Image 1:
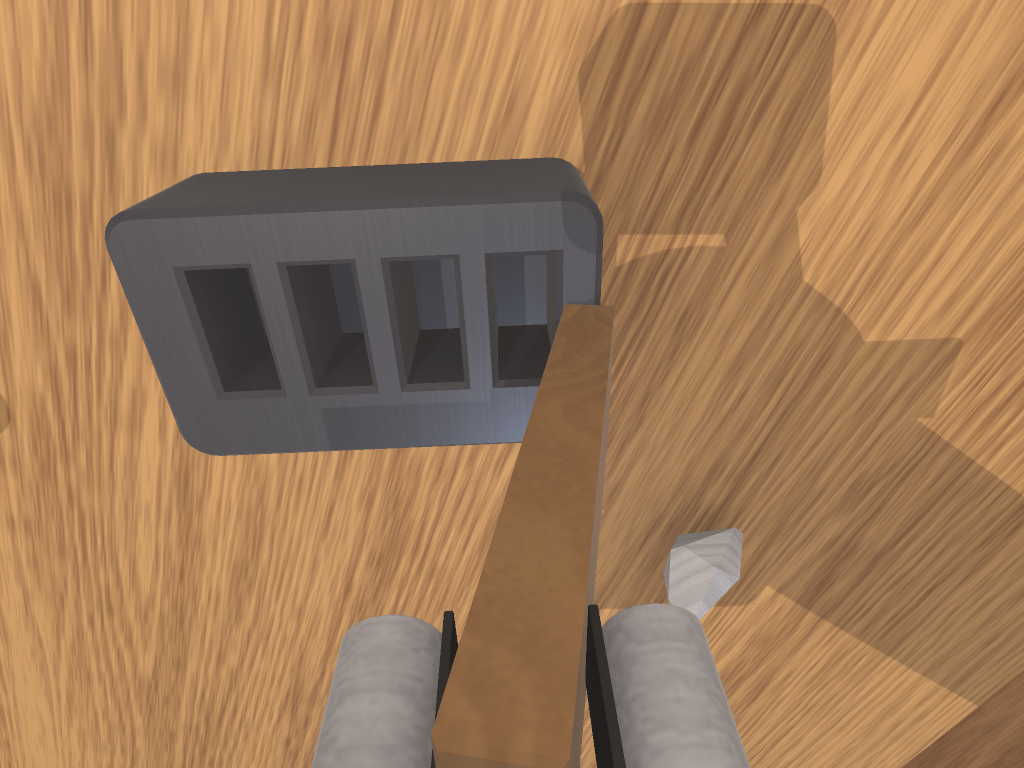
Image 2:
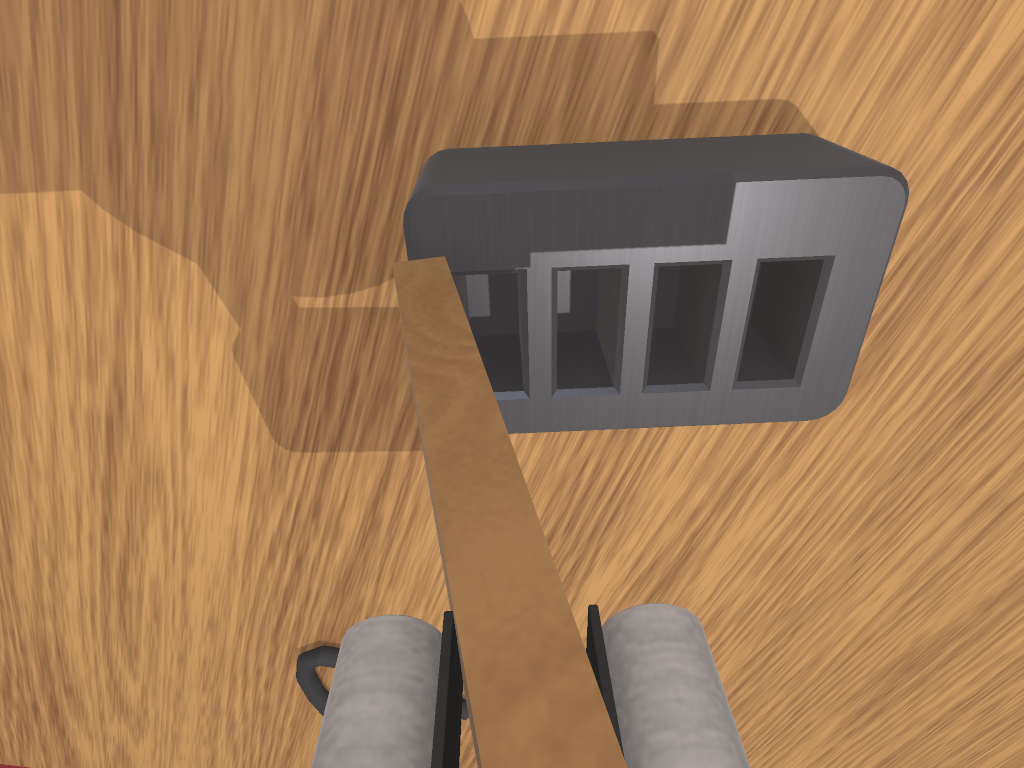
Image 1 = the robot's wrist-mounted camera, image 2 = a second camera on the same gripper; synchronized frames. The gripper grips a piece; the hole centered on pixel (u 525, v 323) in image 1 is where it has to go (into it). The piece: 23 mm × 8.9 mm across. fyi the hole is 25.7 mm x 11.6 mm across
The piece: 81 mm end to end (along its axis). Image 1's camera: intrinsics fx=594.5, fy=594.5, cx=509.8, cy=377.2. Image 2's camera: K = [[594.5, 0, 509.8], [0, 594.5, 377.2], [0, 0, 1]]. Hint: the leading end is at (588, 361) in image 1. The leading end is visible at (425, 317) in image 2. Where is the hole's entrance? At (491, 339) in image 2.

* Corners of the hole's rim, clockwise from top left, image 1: (491, 259), (556, 256), (556, 380), (498, 383)
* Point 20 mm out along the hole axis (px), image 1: (531, 378)
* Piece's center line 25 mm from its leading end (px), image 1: (576, 432)
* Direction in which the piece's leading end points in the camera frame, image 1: [0.19, -0.45, 0.87]
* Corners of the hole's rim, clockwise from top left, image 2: (455, 278), (520, 275), (523, 394), (466, 396)
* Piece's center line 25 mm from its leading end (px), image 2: (446, 400)
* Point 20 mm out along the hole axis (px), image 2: (491, 398)
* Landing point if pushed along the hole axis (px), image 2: (427, 309)
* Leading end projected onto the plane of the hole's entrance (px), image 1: (585, 353)
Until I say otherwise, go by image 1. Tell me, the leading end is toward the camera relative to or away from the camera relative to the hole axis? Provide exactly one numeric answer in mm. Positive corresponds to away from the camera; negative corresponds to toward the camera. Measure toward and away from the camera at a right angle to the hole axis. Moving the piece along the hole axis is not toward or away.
8.8
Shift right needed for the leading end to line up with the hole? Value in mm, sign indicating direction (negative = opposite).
-10.1
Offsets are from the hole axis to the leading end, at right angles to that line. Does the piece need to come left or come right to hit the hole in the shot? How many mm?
Left, 10.1 mm
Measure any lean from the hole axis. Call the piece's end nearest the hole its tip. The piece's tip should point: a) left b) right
a
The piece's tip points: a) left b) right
b
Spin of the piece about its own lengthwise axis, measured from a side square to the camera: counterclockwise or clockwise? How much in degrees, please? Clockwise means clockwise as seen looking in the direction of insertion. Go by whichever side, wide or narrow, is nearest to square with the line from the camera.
Counterclockwise, 7°
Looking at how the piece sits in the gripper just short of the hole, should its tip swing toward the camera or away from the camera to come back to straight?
Its tip should swing 6° toward the camera.
